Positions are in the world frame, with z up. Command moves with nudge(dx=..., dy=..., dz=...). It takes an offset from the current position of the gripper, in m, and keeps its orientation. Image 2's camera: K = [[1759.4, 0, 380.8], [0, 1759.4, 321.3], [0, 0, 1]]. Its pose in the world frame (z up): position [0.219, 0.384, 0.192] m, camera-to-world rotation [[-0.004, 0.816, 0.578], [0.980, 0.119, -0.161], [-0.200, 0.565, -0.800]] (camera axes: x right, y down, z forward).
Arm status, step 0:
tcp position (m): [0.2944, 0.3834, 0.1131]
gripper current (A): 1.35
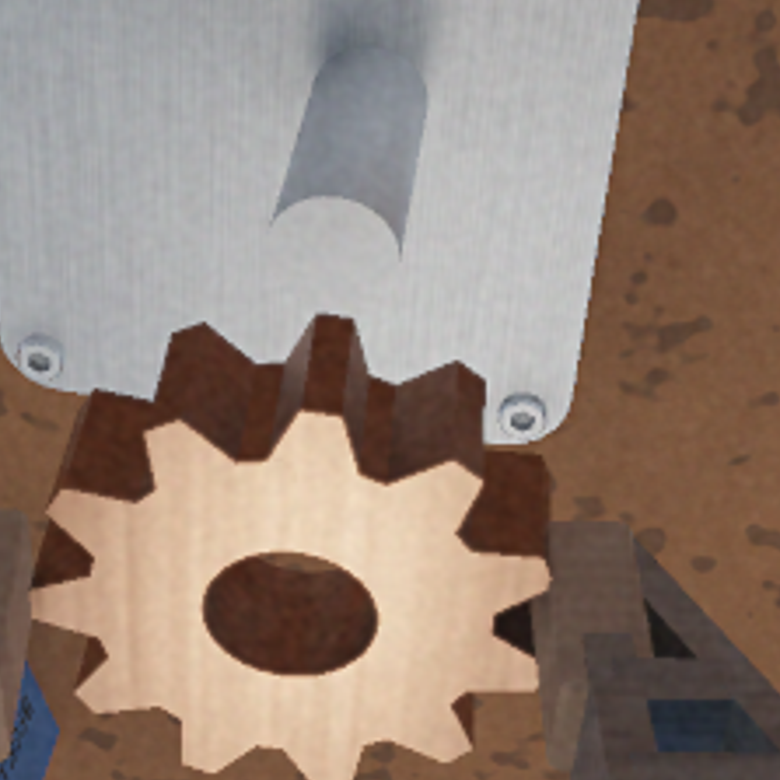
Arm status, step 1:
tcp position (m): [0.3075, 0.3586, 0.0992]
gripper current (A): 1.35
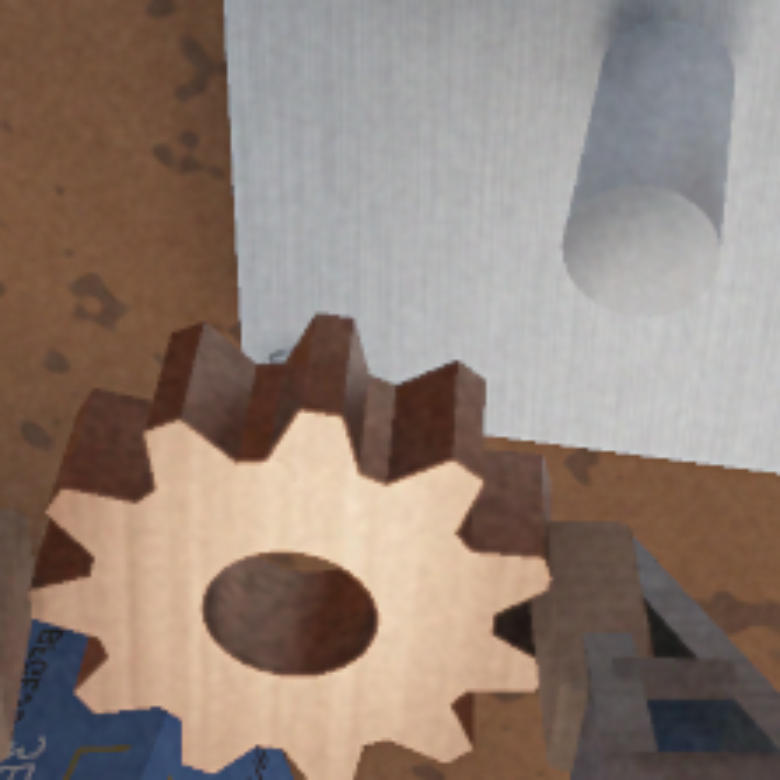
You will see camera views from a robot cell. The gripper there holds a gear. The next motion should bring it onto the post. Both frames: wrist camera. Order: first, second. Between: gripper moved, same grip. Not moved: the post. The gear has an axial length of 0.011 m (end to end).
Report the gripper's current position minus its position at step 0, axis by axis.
[0.0131, -0.0248, -0.0139]
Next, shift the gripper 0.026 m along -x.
nudge(dx=-0.0260, dy=0.0000, dz=0.0000)
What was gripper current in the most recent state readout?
1.35 A
